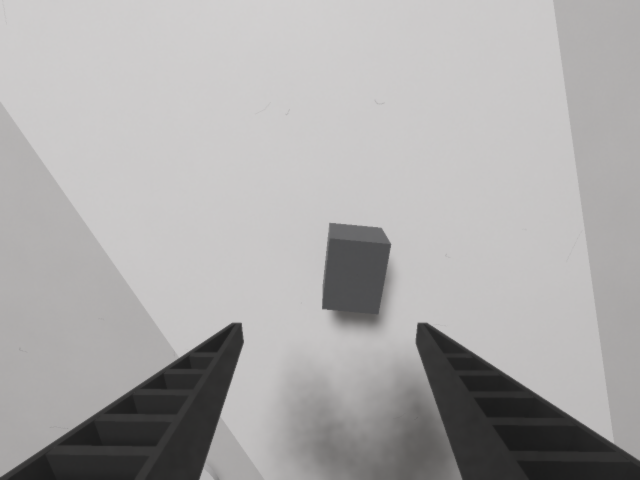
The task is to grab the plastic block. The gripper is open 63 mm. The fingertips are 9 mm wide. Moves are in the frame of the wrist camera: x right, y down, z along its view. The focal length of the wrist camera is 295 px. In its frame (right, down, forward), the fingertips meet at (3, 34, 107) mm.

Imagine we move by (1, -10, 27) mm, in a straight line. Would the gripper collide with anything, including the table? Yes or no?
No

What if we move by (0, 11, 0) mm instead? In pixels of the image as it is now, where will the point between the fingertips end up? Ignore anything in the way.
(328, 362)

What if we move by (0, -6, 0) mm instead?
(328, 315)
